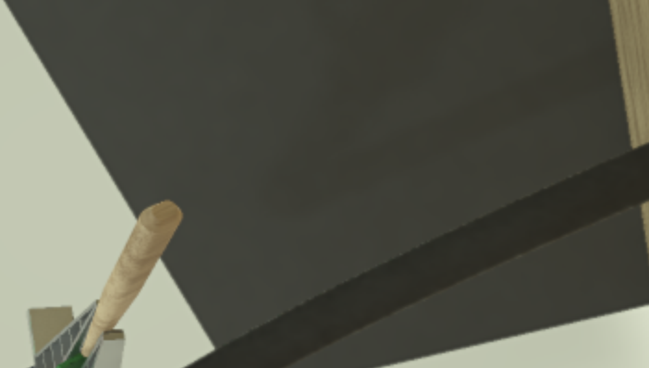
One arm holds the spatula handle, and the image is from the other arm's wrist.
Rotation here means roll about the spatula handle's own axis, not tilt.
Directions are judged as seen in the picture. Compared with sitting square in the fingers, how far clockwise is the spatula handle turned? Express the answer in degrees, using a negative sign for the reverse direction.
-24
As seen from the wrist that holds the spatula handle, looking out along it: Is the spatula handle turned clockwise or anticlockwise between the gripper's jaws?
Clockwise
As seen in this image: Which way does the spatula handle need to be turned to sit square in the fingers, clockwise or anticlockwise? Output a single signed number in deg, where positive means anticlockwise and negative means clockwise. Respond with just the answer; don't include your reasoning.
-24
